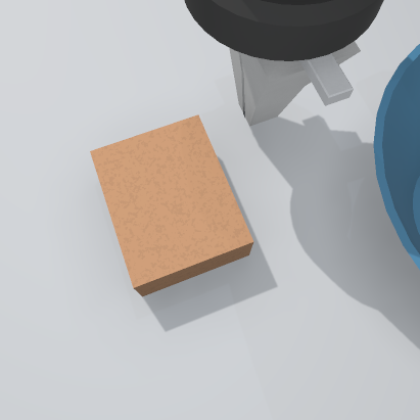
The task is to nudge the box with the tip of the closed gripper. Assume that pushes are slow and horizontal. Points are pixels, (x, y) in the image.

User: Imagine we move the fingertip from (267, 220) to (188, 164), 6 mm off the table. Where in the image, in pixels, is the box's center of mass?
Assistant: (170, 204)

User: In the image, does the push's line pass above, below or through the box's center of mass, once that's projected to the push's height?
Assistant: Above it

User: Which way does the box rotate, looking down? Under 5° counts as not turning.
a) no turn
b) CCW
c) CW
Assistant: b
